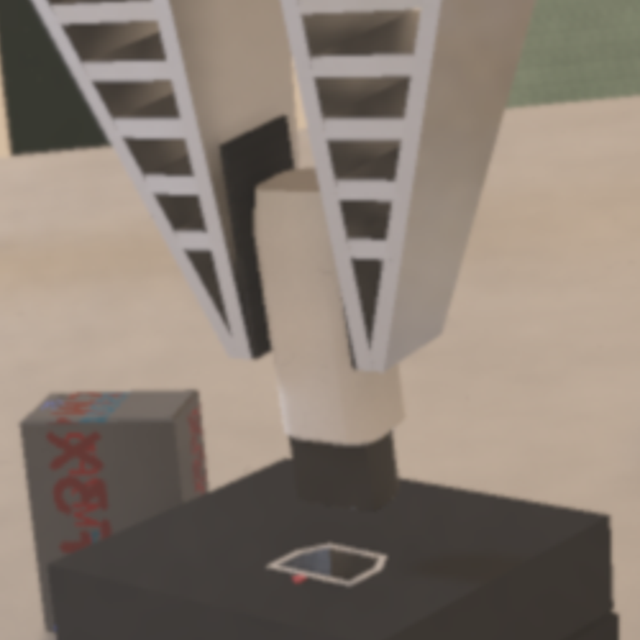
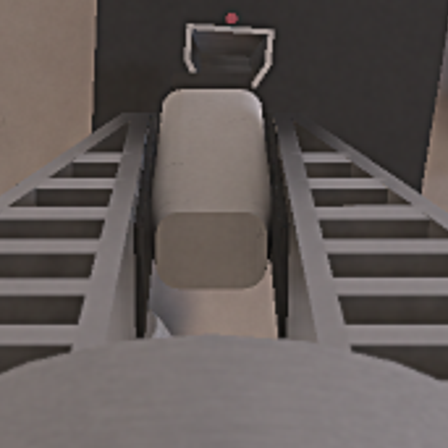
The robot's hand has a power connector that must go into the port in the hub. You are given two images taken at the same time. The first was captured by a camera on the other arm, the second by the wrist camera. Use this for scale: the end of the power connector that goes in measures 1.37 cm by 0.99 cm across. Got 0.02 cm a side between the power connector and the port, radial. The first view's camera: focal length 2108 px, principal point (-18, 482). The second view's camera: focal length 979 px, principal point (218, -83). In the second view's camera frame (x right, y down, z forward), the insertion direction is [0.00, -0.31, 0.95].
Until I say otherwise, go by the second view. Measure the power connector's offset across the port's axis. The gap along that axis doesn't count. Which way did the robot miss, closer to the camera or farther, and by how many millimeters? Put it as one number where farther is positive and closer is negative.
+2.8 mm
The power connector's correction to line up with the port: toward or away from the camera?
Toward
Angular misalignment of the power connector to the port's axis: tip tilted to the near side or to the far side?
Far side
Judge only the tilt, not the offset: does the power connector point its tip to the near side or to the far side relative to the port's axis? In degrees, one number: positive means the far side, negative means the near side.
5.2
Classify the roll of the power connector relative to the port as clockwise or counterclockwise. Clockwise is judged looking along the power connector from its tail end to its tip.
Counterclockwise
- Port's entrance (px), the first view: (332, 563)
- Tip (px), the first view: (354, 494)
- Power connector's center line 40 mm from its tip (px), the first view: (319, 240)
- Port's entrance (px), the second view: (228, 56)
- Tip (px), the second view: (211, 97)
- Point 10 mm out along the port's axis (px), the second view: (228, 81)
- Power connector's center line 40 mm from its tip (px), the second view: (211, 214)
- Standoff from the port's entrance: 10.6 mm
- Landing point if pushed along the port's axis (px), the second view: (212, 70)
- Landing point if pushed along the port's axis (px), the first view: (359, 559)
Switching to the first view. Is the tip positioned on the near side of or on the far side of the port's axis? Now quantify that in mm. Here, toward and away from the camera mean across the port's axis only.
Far side, 0.6 mm
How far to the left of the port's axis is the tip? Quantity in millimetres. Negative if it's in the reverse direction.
-4.0
